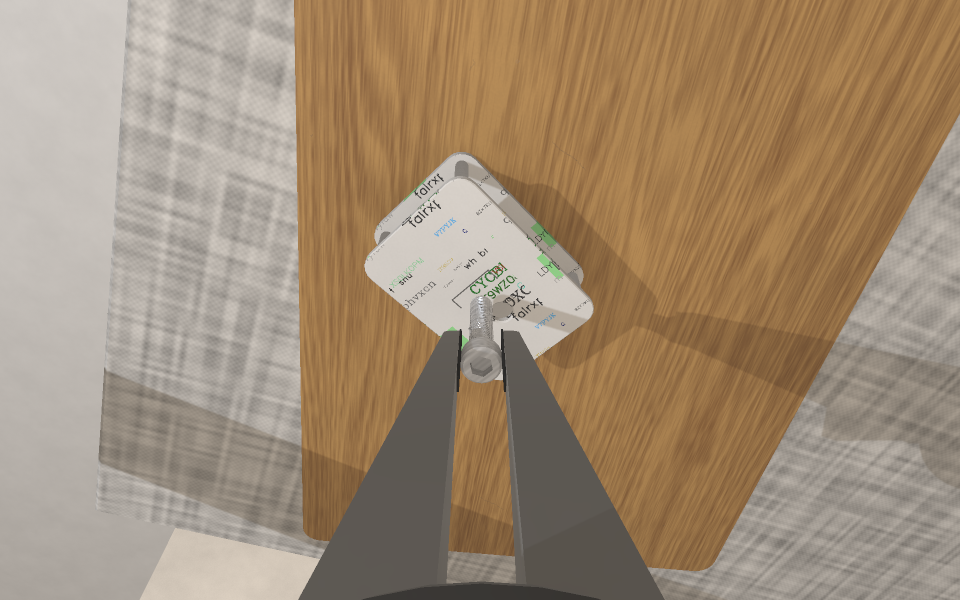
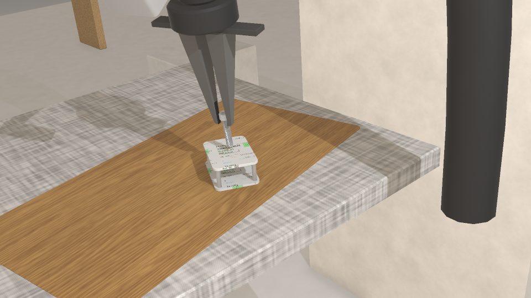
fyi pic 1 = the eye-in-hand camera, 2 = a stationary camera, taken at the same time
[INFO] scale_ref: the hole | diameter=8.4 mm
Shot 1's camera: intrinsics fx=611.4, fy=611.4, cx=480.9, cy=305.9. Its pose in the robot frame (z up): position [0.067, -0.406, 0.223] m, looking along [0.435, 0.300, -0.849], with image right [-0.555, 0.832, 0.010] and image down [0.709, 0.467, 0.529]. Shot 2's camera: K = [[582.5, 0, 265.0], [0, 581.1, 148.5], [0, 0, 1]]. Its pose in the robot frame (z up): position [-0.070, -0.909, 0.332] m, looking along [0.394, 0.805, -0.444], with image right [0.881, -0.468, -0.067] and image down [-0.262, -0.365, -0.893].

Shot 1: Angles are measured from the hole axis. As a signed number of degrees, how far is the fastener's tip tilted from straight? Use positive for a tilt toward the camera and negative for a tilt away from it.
-8°

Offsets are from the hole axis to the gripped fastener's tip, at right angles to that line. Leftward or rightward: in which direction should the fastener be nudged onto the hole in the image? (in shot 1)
Rightward

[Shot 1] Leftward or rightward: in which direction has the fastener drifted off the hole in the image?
Leftward

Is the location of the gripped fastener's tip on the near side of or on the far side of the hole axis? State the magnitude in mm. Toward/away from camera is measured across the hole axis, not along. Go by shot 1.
8.1 mm to the near side
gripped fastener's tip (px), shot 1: [481, 305]
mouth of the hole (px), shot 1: [501, 312]
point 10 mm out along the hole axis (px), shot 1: [502, 327]
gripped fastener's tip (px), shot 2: [229, 145]
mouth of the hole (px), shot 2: [228, 146]
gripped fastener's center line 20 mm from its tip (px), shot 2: [227, 130]
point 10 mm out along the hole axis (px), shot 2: [227, 139]
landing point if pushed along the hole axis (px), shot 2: [230, 150]
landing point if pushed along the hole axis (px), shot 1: [481, 295]
